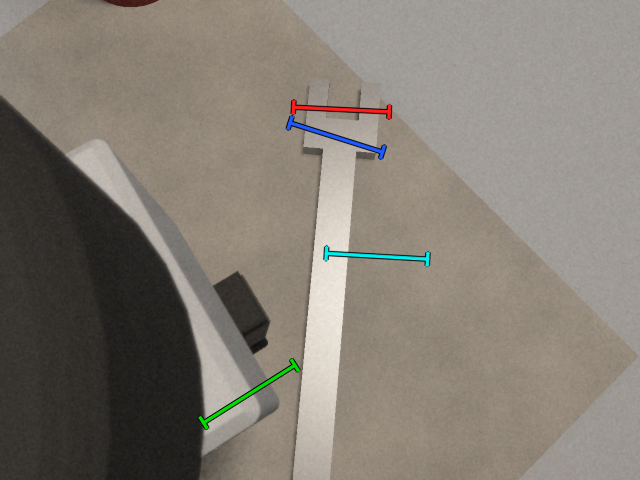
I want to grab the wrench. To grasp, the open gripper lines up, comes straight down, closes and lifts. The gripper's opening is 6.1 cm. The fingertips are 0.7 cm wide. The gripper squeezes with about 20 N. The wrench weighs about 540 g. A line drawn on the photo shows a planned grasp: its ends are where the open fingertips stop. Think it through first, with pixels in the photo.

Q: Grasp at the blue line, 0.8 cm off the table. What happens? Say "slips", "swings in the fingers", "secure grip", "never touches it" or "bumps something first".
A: Open fingertips: (290, 122) and (382, 152)
Way in: clear.
The fingers overlap it by 0.4 cm from their tips.
Width at the pads: 4.7 cm
Once gripped, the pads press on it about 10° from head-on.
Weight: about 540 g
Center of mass: (330, 253), 7.3 cm horizontally from the middle of where it's gripped
That's more twist than the pads can resist.
Answer: swings in the fingers
